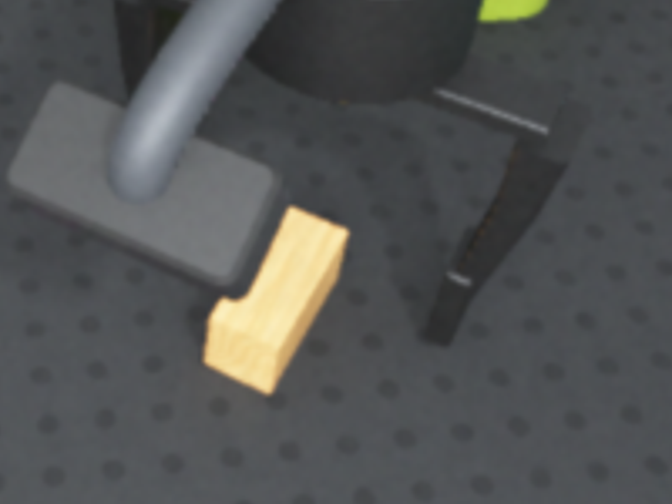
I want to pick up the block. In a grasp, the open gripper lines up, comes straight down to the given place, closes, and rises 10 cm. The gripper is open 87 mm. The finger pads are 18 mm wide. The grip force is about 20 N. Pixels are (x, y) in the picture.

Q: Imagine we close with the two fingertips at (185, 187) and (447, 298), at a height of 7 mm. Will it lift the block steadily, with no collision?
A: Yes.
